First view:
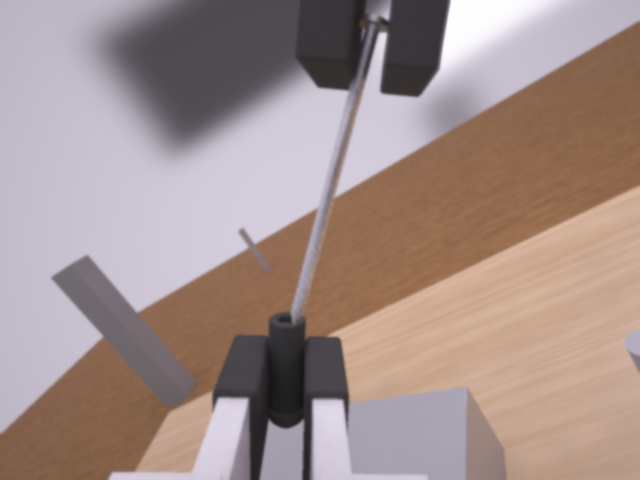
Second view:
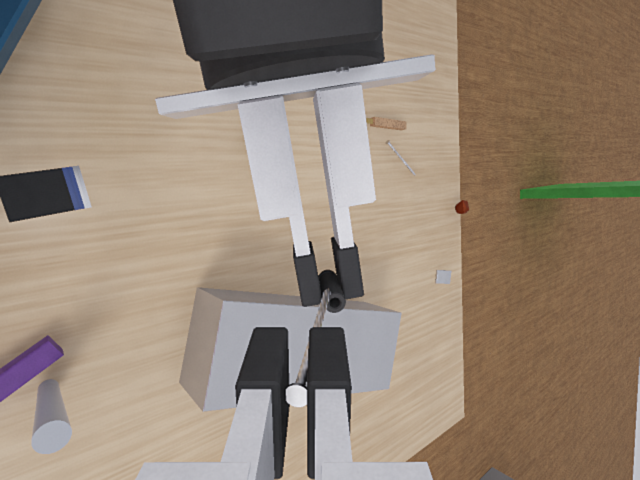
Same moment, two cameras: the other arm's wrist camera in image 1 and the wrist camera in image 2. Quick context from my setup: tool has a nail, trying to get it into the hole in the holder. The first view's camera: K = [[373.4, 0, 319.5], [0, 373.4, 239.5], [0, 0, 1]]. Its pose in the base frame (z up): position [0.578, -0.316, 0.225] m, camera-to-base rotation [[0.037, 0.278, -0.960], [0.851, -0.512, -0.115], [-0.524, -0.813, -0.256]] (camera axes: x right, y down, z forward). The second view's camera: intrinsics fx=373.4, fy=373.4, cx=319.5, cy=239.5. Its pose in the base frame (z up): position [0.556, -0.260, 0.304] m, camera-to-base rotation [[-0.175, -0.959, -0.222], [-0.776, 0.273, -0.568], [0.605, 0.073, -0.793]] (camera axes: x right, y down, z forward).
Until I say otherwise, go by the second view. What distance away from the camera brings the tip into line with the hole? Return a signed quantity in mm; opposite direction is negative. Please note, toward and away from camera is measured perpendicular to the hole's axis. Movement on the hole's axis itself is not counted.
7

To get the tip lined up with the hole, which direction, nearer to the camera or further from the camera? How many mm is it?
7 mm further

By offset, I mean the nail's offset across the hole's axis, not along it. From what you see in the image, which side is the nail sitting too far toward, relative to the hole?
The left

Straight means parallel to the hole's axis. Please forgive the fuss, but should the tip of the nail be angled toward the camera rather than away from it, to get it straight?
Yes

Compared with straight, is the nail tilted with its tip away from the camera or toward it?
It's tilted with its tip away from the camera.

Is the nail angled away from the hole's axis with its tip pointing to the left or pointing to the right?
right
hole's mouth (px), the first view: [287, 318]
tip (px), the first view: [293, 327]
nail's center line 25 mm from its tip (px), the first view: [321, 219]
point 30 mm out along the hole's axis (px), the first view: [287, 192]
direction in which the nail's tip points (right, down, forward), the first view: [-0.25, 0.94, 0.23]
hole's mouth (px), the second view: [334, 303]
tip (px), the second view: [328, 288]
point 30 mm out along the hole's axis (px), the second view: [347, 344]
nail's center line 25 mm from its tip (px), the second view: [319, 319]
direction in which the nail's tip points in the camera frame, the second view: [0.14, -0.27, 0.95]
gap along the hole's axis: 1 mm
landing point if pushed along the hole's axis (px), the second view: [328, 287]
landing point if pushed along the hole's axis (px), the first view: [293, 331]

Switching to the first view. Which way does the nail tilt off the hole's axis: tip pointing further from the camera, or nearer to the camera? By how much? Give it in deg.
3° further
